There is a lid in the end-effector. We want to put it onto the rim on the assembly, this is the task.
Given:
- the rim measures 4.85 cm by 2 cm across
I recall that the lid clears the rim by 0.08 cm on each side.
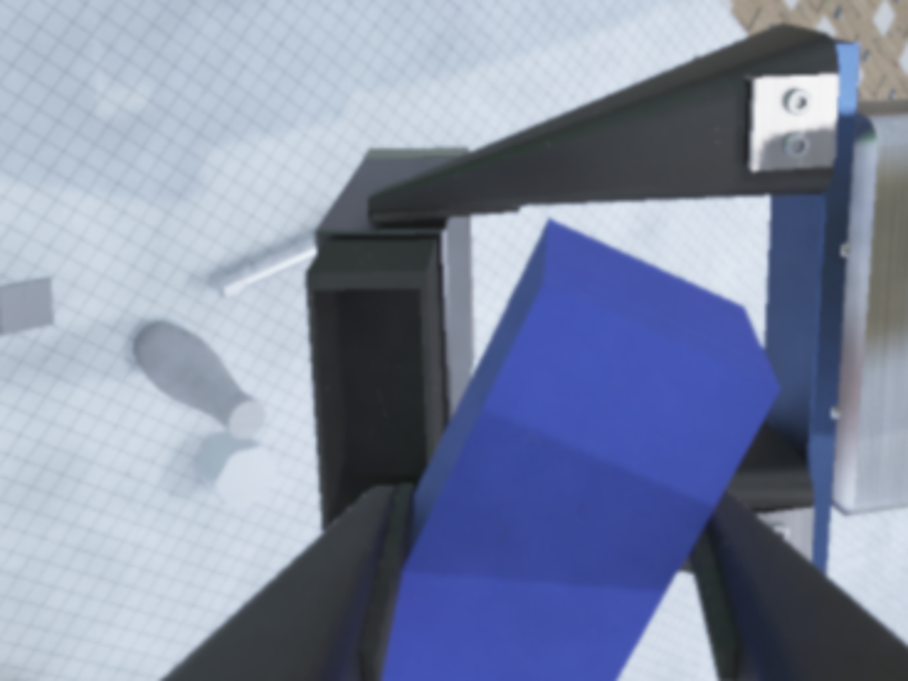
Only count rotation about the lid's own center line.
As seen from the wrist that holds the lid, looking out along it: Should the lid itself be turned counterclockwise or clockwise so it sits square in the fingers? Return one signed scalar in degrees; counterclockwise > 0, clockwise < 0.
+26

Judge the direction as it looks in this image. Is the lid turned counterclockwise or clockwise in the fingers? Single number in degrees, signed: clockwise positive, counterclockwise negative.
+26

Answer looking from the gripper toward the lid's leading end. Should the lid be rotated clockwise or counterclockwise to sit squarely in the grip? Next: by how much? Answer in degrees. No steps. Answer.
26° counterclockwise

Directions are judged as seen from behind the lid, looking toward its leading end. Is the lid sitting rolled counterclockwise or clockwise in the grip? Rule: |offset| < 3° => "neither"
clockwise
